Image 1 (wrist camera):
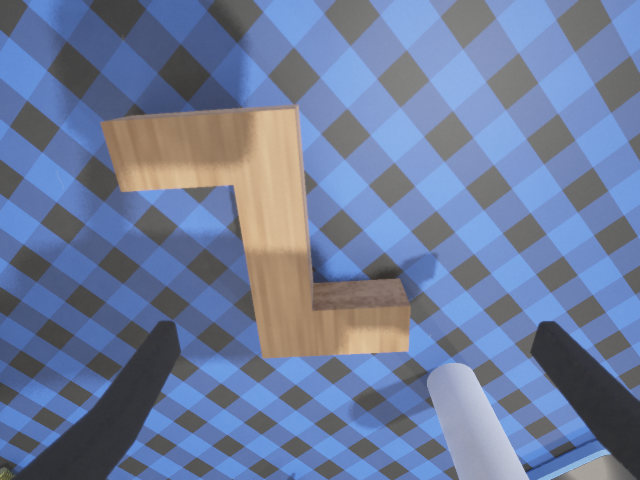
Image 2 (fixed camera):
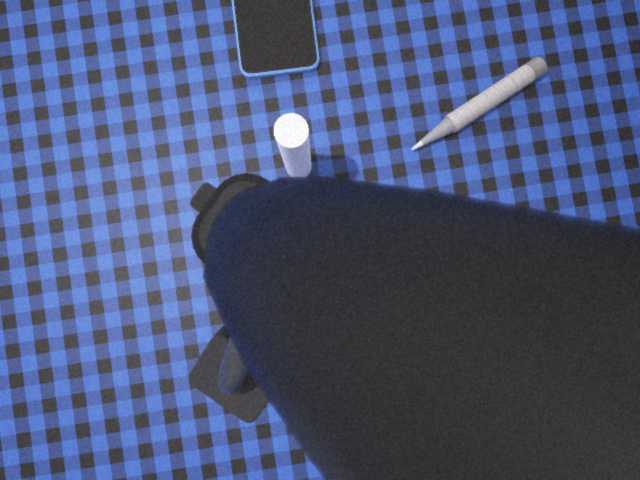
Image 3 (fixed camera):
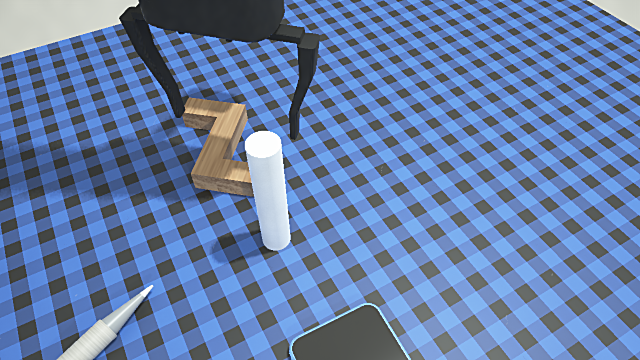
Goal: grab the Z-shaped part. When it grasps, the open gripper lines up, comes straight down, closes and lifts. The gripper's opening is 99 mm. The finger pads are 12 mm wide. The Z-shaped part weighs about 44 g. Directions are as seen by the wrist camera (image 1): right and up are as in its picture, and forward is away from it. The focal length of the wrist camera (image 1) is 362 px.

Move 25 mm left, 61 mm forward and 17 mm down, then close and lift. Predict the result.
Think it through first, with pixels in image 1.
Open fingertips: [176, 339] and [397, 339]
Their height above the table: 5 mm
Way in: clear.
The fingers overlap it by 16 mm from their tips.
They only catch its edge, so the first finger pushes it aside.
Answer: A finger catches its edge, and pushes it aside.

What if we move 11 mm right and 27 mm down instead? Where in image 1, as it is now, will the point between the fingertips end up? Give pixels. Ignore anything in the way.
[396, 436]

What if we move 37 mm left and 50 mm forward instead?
[255, 305]

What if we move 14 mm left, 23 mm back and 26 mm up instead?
[302, 245]

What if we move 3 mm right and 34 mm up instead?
[366, 214]

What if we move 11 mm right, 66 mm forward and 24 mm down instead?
[364, 352]

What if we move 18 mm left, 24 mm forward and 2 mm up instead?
[295, 312]

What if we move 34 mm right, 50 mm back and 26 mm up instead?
[636, 246]
